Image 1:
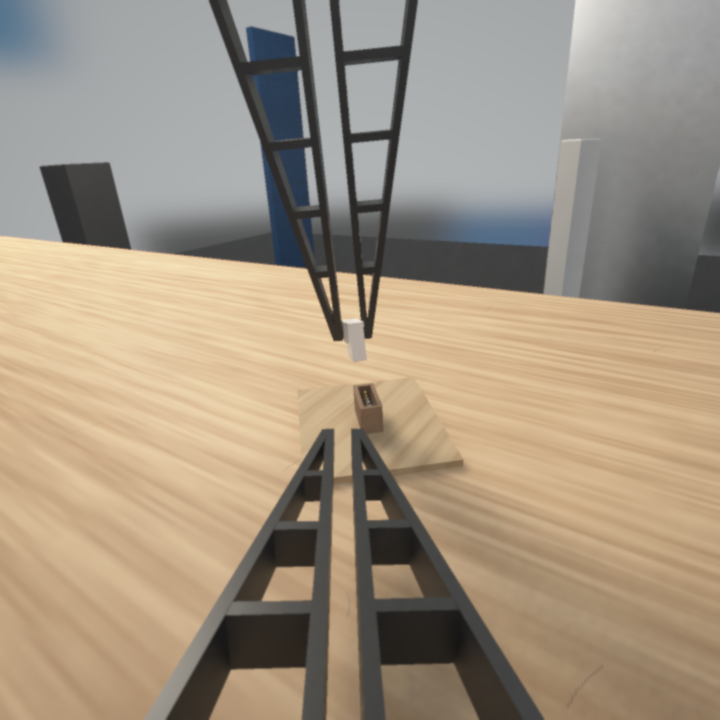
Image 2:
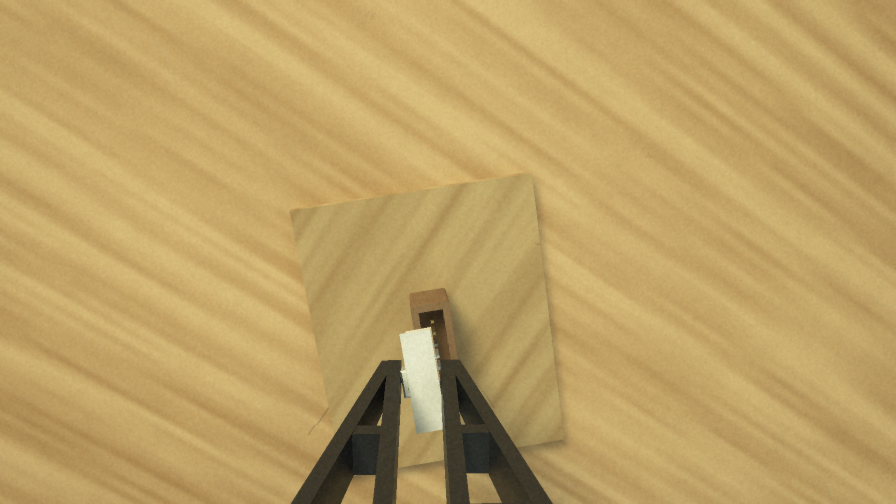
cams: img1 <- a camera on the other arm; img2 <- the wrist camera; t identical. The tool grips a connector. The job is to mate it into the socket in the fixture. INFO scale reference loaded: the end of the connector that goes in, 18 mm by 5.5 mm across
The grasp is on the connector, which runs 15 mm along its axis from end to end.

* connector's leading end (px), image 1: (357, 358)
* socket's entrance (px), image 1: (367, 395)
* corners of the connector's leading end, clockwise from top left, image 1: (347, 355), (360, 354), (367, 360), (353, 362)
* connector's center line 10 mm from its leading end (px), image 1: (354, 334)
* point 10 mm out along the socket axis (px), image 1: (366, 374)
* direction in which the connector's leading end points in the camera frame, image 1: [0.12, 0.98, 0.17]
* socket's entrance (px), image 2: (436, 347)
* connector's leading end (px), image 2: (425, 370)
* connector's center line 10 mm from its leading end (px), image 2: (424, 377)
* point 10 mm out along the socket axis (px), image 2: (439, 362)
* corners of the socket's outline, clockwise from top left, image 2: (418, 313), (442, 309), (454, 380), (430, 384)
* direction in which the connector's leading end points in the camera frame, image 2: [0.00, 0.02, 1.00]
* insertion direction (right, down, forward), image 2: [-0.07, -0.22, 0.97]
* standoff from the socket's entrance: 1.70 cm
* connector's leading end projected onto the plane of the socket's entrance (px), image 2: (422, 343)
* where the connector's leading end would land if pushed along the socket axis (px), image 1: (359, 394)

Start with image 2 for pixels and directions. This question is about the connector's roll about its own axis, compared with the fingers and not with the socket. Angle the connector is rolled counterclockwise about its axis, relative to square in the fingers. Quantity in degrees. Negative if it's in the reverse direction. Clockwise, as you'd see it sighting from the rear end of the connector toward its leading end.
10

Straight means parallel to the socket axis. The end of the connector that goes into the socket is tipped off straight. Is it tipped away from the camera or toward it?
away

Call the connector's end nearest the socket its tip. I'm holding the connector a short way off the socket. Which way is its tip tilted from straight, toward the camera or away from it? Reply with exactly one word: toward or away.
away

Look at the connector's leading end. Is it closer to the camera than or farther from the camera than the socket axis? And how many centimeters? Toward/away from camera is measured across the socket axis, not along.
0.15 cm closer

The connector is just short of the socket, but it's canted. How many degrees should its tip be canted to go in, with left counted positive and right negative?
+2°

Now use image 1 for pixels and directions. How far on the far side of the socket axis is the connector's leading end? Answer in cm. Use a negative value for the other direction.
0.11

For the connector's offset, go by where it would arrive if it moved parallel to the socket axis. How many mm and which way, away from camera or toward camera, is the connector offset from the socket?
1.1 mm away from the camera.
